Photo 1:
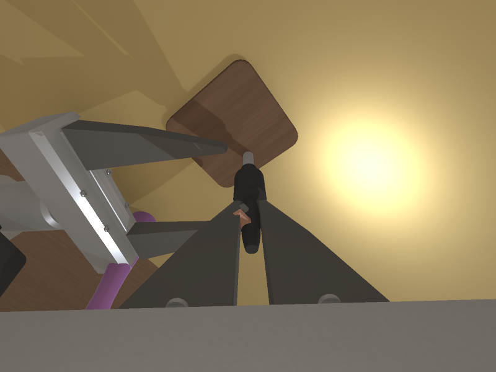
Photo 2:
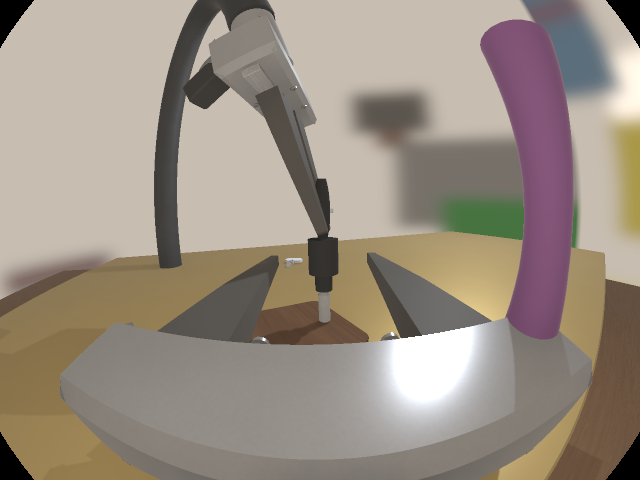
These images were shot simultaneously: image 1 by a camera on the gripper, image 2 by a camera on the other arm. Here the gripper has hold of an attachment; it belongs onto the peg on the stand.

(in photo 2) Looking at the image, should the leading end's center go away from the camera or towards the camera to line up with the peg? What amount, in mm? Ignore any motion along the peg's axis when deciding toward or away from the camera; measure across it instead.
0.2 mm towards

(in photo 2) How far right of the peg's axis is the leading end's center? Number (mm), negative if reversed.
0.0
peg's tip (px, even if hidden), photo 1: [248, 169]
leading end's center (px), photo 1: [248, 170]
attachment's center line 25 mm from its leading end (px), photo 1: [249, 187]
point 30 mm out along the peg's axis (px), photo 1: [249, 190]
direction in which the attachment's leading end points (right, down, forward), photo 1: [-0.01, -0.54, 0.84]
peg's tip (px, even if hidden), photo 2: [324, 291]
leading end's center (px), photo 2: [324, 289]
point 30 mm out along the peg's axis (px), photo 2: [323, 252]
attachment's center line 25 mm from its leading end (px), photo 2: [323, 257]
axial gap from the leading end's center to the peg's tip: 1.3 mm
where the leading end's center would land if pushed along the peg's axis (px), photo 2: [324, 291]
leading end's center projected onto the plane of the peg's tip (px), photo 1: [248, 169]
